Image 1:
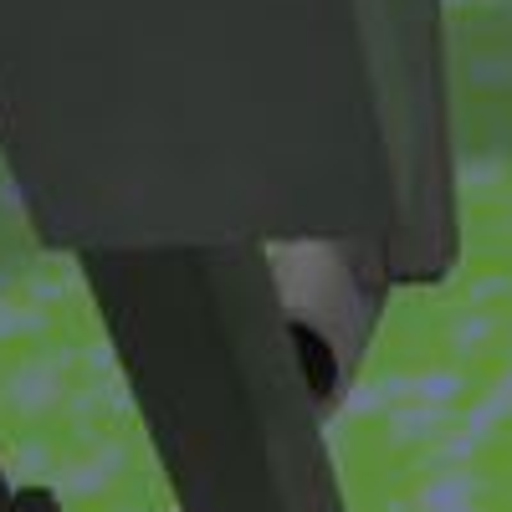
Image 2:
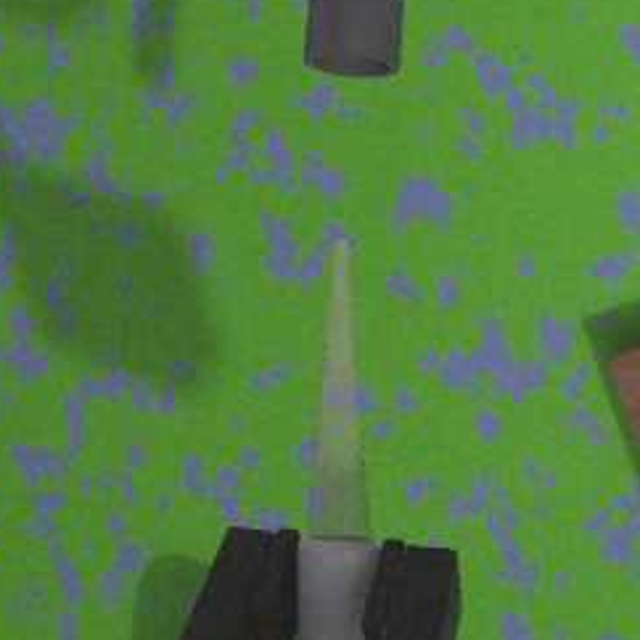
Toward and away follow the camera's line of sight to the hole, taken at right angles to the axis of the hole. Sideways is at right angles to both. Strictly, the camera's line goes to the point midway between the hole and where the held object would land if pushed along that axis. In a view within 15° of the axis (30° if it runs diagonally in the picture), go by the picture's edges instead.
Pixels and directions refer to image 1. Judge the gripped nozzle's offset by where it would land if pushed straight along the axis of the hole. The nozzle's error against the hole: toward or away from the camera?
Toward
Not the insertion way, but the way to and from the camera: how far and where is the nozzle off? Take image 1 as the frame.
2.9 mm too close to the camera
